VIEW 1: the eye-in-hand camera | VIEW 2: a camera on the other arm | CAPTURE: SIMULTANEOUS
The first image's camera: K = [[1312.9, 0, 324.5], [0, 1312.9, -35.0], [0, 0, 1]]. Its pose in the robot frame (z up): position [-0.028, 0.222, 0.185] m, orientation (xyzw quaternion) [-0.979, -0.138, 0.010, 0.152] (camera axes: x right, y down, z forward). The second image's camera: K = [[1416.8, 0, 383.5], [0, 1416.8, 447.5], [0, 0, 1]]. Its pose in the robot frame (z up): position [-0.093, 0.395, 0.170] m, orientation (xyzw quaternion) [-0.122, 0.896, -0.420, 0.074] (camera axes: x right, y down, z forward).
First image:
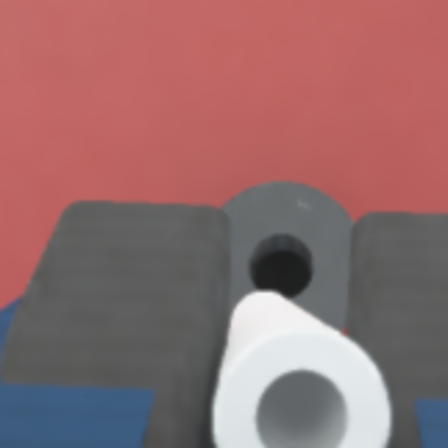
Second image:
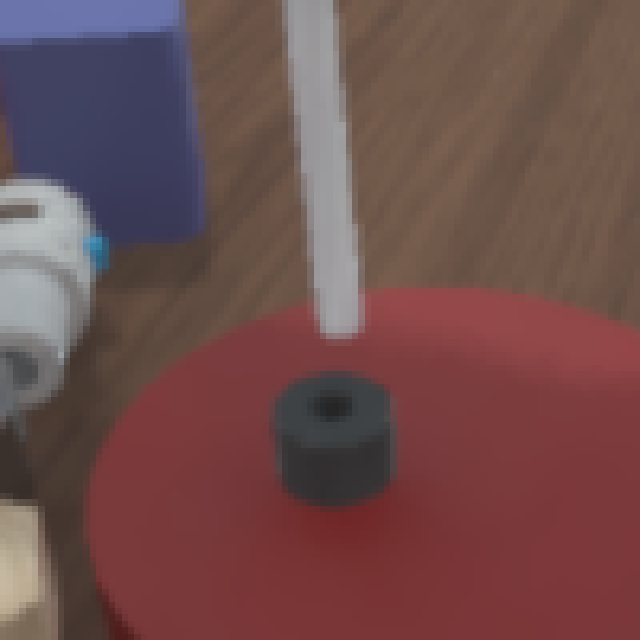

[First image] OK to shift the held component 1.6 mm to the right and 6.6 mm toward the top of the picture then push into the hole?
Not yet. Swing the held component's top 2° to the left and 4° toward the top of the picture, pivoting on its bottom. Then make that move, and slide it straight in.
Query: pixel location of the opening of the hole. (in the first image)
x=281, y=266
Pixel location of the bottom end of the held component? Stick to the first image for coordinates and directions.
x=263, y=325
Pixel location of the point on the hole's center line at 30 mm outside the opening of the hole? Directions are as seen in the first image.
x=278, y=239
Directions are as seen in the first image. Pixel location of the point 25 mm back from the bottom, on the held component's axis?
x=268, y=337
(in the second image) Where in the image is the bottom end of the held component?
x=341, y=325
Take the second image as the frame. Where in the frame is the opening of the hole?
x=332, y=406
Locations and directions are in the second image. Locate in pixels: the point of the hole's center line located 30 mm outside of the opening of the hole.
x=321, y=238
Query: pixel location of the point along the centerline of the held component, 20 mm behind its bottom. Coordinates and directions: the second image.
x=329, y=206
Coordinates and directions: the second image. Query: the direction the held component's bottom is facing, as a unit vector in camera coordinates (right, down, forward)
[0.07, 0.82, 0.57]
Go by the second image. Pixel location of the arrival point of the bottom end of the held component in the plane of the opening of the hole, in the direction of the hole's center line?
x=344, y=380
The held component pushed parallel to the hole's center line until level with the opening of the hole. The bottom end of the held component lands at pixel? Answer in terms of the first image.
x=266, y=328
